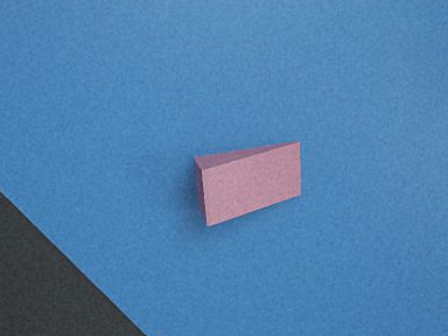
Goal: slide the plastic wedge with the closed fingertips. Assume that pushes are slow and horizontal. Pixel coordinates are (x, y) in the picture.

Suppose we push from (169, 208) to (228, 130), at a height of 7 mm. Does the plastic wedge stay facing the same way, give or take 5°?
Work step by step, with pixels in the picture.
In the picture, it goes mostly up.
The center of mass is at (237, 182).
The push's line passes left of the center of mass.
Pushing up, left of the center of mass, turns it clockwise.
Answer: No.
